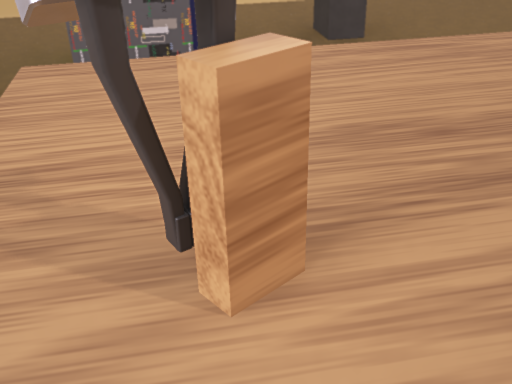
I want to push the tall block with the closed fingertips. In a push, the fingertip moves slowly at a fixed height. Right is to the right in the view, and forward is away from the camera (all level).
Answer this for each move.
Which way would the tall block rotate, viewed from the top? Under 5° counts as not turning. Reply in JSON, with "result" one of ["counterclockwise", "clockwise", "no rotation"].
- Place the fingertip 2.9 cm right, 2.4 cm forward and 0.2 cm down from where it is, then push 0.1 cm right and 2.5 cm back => {"result": "clockwise"}
